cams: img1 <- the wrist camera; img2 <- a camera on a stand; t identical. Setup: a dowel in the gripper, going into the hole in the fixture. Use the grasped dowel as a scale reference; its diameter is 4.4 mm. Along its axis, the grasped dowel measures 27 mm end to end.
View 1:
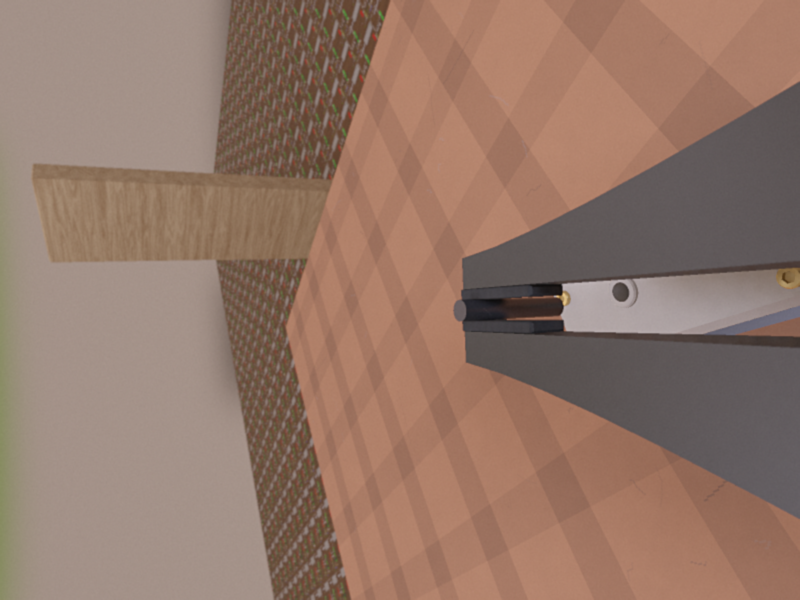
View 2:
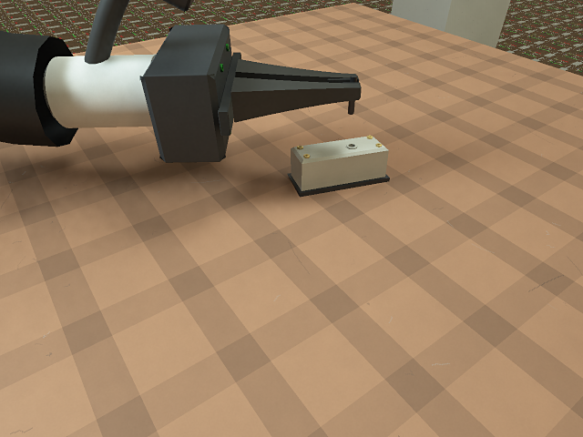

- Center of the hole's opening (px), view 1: (620, 292)
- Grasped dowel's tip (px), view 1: (556, 306)
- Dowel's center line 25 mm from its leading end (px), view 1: (466, 310)
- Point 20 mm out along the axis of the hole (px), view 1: (563, 303)
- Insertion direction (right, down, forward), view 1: [0.87, -0.14, 0.48]
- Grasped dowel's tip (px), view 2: (350, 113)
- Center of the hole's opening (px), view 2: (351, 145)
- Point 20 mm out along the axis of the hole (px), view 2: (353, 119)
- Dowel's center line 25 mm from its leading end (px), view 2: (353, 78)
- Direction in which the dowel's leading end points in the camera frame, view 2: [0.02, 0.75, 0.66]
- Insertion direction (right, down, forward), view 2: [0.01, 0.83, 0.56]
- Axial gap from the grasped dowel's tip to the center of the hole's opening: 24.5 mm
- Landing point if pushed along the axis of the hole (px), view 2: (348, 145)
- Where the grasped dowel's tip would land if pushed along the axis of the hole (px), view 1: (628, 292)
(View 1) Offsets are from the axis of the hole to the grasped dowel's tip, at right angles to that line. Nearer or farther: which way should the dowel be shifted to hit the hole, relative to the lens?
Farther
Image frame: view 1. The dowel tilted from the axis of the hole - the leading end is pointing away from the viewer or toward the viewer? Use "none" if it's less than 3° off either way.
none
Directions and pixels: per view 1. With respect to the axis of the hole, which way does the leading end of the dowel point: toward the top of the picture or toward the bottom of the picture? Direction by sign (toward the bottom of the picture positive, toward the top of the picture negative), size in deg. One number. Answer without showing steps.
7
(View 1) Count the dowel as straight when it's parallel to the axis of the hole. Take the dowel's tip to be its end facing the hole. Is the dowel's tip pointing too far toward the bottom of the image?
Yes
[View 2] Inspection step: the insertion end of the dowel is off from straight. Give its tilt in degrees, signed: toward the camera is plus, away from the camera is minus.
-7°
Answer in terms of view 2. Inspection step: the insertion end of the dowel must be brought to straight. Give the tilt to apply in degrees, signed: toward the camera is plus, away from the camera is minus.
7°
